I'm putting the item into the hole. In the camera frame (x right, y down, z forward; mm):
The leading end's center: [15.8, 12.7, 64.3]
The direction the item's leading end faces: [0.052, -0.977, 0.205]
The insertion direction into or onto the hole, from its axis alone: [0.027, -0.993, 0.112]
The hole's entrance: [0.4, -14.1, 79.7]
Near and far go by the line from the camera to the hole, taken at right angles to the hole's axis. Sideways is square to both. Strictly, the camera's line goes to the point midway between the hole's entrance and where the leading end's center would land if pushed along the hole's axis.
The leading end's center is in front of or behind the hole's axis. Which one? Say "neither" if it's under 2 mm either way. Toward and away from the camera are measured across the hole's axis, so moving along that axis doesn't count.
In front
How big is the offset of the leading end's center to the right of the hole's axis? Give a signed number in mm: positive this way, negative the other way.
17.4
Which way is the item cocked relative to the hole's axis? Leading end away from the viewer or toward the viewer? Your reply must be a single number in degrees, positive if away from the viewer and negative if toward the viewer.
6
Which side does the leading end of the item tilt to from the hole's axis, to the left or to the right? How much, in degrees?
1 degree right
